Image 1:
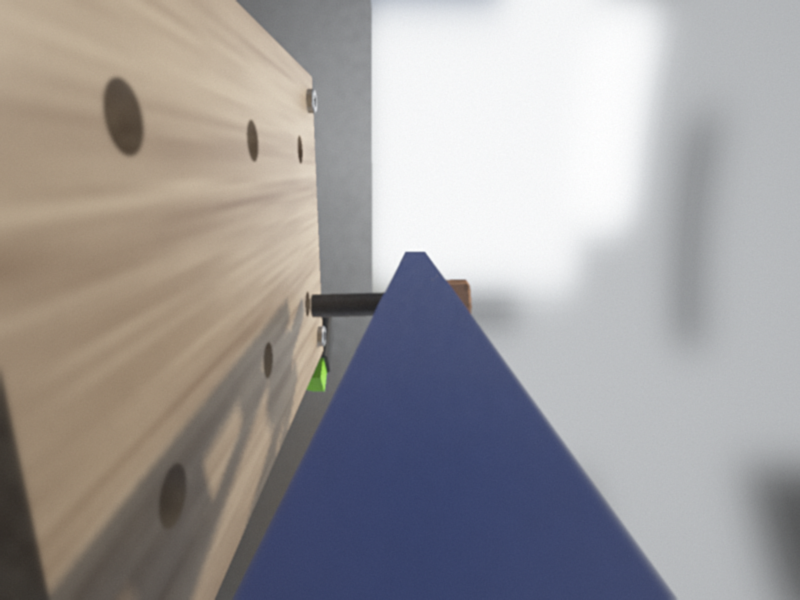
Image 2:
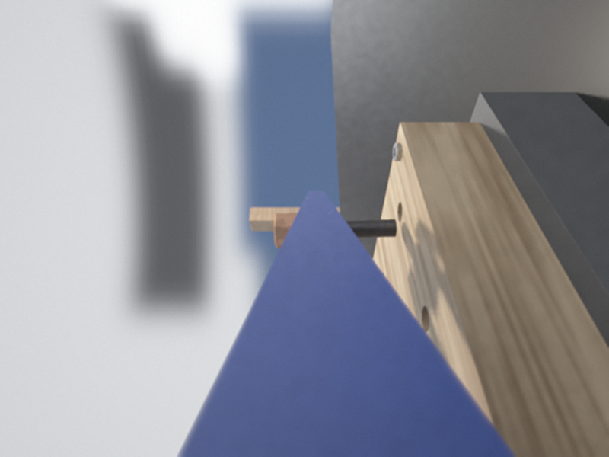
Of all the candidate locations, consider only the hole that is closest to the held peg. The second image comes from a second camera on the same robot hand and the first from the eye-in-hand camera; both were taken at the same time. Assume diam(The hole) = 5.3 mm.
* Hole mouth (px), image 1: [307, 304]
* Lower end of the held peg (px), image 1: [312, 306]
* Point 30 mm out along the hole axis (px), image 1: [453, 304]
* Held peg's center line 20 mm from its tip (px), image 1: [414, 303]
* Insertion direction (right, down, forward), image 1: [-1.00, 0.00, 0.00]
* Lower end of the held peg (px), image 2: [394, 228]
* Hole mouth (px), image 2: [399, 211]
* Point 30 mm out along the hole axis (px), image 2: [285, 211]
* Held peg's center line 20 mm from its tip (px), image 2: [316, 230]
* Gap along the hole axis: 1.9 mm
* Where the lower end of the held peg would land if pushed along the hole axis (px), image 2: [402, 228]
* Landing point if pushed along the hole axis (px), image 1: [302, 306]
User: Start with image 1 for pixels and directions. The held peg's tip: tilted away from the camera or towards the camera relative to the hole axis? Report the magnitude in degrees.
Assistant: 1° away
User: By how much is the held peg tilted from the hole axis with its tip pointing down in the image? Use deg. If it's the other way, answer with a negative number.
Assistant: +2
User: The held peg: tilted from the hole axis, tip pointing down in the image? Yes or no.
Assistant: Yes
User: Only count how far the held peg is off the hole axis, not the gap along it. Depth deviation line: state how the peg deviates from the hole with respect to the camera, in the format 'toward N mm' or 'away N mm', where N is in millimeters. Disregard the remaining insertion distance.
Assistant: toward 5.1 mm
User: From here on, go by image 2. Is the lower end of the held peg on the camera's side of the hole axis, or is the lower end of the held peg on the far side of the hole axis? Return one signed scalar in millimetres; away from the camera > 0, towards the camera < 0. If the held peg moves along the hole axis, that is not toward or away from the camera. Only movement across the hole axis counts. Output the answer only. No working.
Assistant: -2.9
